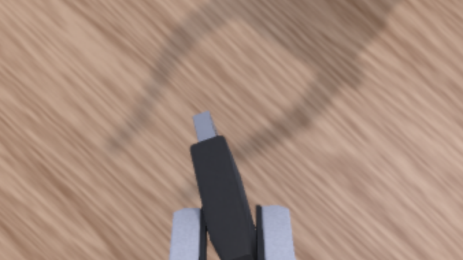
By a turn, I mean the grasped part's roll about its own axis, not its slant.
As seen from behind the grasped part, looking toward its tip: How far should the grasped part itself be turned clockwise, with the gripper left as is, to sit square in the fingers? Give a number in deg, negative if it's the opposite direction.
14
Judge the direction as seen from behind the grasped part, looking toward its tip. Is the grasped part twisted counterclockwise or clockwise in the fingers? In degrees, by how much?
14° counterclockwise
